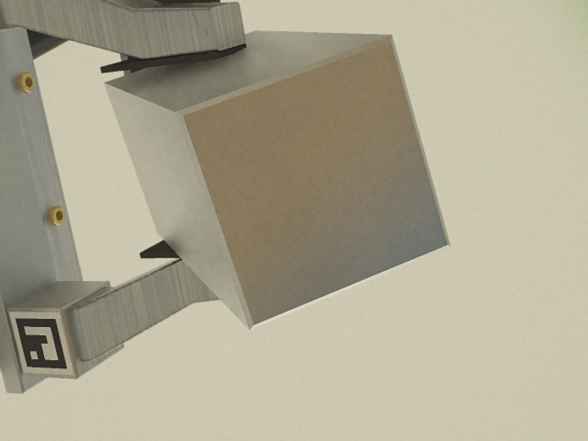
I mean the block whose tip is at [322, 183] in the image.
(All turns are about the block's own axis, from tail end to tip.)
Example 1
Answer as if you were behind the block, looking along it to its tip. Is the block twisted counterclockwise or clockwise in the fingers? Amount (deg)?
8 degrees clockwise
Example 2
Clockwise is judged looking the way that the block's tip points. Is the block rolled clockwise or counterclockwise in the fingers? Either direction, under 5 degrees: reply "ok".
Clockwise
